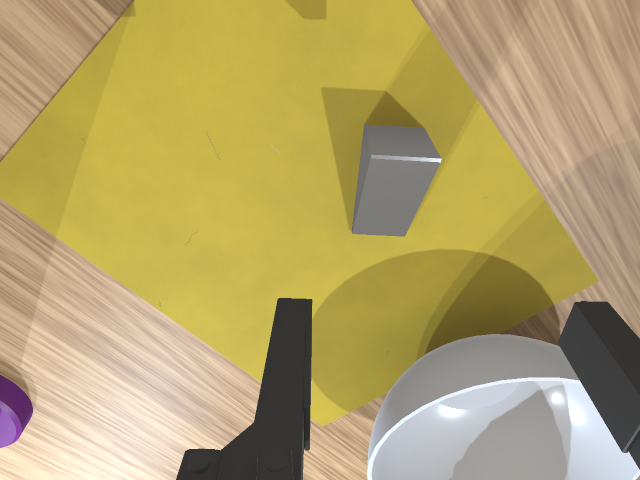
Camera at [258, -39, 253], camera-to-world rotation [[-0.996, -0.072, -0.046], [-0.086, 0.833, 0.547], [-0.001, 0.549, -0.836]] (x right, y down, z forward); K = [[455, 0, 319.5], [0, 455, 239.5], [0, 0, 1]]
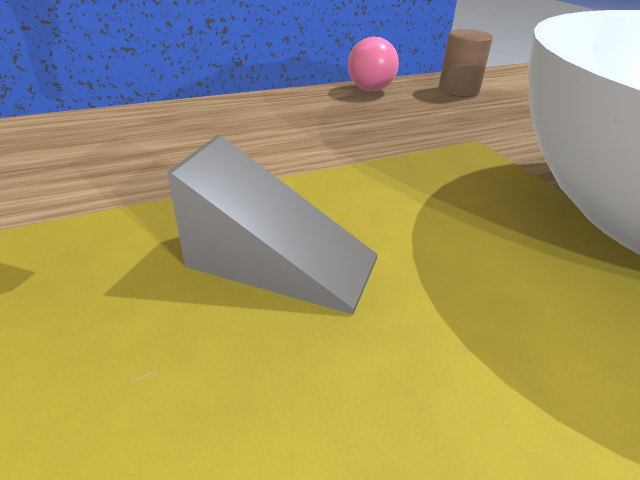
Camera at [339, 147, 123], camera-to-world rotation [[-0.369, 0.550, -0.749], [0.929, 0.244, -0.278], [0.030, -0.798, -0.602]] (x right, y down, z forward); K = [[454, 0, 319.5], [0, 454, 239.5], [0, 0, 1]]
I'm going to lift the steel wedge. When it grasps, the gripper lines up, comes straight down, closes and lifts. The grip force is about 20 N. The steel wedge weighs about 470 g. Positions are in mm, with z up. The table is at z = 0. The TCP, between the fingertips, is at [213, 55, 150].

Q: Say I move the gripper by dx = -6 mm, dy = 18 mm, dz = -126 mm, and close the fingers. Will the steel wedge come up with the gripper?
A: Yes

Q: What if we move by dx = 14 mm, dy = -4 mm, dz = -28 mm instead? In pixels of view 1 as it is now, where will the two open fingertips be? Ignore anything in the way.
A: [273, 253] and [495, 255]
